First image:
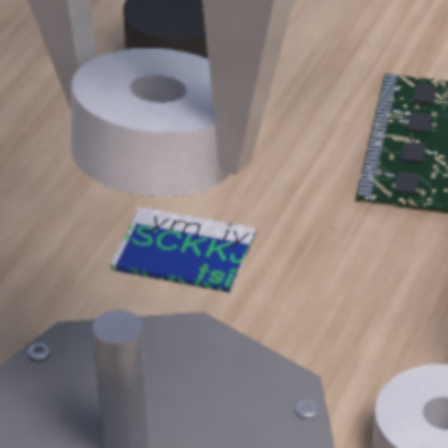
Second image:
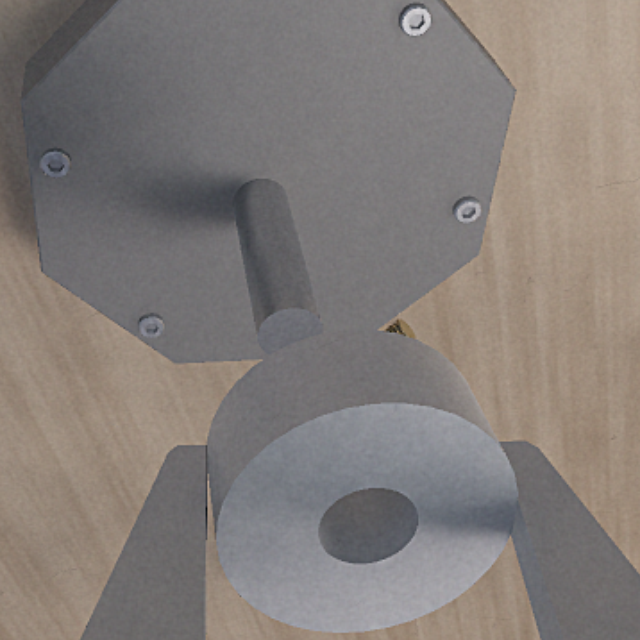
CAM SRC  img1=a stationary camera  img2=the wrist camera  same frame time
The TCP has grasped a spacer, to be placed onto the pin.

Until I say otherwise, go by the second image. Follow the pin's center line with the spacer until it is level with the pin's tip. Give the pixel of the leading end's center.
(295, 263)
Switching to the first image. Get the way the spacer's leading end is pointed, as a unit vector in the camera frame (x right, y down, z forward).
[-0.09, 0.76, 0.65]
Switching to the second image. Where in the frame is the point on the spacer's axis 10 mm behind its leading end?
(361, 504)
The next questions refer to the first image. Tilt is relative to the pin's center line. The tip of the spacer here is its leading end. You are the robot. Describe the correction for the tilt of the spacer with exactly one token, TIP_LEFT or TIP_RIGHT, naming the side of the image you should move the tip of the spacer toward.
TIP_RIGHT
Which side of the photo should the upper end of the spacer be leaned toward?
The left.
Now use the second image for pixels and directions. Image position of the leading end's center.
(342, 444)
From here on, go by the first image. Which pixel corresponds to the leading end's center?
(154, 152)
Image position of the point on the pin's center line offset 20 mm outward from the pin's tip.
(111, 248)
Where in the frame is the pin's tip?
(117, 326)
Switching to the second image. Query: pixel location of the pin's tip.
(290, 334)
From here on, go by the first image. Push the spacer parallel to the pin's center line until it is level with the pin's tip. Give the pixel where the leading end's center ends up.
(160, 292)
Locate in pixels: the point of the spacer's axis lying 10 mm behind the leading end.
(157, 104)
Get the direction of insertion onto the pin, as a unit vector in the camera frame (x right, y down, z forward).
[-0.01, 0.69, 0.73]
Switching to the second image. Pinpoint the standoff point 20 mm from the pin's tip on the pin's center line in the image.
(312, 431)
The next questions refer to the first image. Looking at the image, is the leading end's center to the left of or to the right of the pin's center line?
right
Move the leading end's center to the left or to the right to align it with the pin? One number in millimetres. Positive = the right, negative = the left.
-8.9
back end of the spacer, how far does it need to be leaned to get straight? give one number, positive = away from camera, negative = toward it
-6°
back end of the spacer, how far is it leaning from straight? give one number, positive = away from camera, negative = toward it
+6°
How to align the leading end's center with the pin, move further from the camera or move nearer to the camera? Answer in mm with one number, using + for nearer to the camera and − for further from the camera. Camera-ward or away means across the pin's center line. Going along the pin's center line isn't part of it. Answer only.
9.4
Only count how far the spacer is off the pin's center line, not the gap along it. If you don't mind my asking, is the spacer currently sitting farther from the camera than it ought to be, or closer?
farther
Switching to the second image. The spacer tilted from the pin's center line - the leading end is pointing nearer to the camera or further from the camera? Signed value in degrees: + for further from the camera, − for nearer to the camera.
8
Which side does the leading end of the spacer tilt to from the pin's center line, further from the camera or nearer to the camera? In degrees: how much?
further, 8 deg
